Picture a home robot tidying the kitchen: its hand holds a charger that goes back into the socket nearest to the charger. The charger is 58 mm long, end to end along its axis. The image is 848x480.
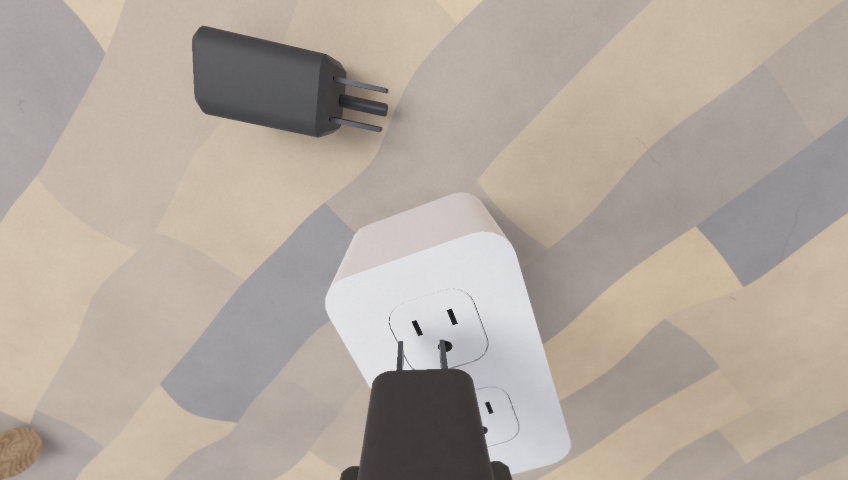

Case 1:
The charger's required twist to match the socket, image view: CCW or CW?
CCW
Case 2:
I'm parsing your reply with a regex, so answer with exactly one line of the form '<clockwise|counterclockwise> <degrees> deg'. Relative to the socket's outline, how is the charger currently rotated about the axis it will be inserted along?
clockwise 19 deg
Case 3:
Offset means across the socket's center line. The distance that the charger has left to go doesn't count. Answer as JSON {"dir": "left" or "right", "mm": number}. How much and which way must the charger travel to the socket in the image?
{"dir": "right", "mm": 6.5}
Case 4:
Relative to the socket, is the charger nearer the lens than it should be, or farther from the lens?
Farther
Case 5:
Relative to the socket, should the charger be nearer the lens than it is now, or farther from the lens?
Nearer
